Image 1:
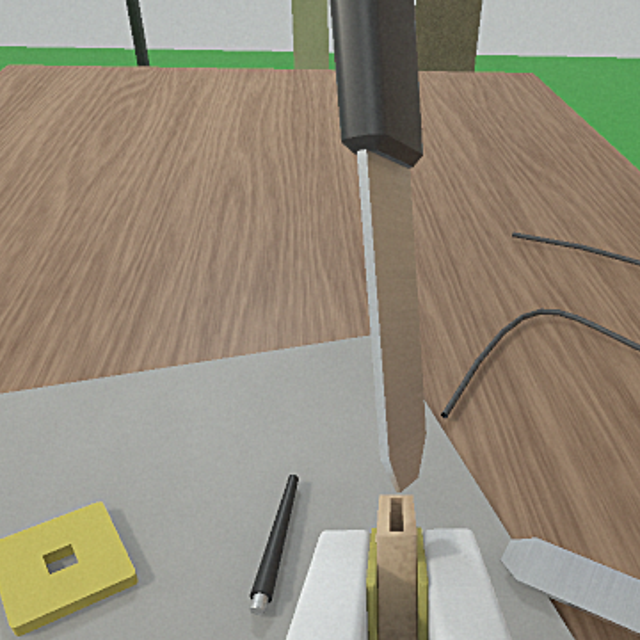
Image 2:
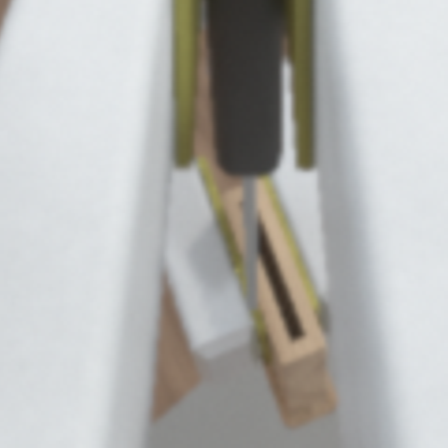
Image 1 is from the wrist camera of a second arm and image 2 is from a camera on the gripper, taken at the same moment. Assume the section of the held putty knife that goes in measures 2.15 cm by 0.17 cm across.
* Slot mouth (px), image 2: x=271, y=267

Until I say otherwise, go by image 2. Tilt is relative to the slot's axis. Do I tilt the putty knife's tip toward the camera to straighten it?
No.

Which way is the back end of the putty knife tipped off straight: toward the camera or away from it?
The back end is tipped away from the camera.
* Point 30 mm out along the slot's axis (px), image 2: x=262, y=207
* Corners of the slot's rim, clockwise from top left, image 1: x=390, y=497, x=402, y=497, x=403, y=531, x=389, y=531
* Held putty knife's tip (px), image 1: x=407, y=484
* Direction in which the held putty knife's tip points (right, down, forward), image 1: [0.07, 0.98, 0.19]
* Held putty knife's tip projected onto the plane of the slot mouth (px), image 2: x=254, y=262
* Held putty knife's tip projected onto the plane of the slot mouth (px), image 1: x=408, y=515

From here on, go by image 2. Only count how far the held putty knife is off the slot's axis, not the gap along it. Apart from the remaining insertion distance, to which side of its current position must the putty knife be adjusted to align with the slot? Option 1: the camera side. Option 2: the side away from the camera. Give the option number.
1

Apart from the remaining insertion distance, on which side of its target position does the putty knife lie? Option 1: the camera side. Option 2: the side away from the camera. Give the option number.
2
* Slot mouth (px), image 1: x=396, y=513
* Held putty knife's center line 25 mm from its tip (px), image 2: x=250, y=192
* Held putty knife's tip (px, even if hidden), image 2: x=252, y=251
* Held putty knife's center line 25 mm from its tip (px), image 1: x=398, y=357

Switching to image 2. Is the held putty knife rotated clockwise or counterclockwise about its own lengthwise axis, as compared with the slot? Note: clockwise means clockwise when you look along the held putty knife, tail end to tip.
Clockwise

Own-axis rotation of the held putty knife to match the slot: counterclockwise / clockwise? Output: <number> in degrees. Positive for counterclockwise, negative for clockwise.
+21
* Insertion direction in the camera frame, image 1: [0.02, 0.98, 0.17]

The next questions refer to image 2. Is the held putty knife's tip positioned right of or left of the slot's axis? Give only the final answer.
Left
